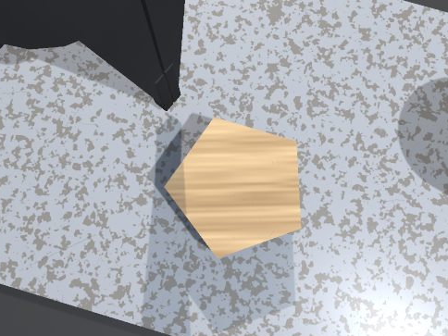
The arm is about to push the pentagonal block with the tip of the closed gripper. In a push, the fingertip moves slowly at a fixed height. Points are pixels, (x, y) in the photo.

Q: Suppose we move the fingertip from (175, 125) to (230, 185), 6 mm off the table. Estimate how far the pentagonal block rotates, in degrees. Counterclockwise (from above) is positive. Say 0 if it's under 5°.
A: 0
